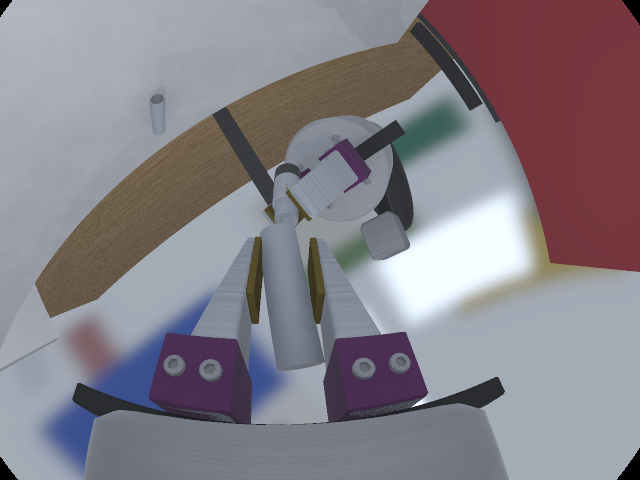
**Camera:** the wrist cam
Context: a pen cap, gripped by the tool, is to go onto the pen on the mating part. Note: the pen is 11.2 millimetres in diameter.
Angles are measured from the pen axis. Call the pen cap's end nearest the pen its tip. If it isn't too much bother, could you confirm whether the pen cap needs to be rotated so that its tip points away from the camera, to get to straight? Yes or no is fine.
Yes
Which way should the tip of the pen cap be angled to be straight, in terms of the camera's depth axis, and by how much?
Away from the camera, 2°
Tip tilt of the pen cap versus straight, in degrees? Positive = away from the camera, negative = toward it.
-2°
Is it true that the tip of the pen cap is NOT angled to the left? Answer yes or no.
no
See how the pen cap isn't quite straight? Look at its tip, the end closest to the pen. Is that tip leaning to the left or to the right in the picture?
Left
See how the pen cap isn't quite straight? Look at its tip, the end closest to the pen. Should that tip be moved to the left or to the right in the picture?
Right
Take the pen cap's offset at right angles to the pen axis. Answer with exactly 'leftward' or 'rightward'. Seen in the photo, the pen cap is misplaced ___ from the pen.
leftward
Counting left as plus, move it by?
-3 mm
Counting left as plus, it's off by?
3 mm
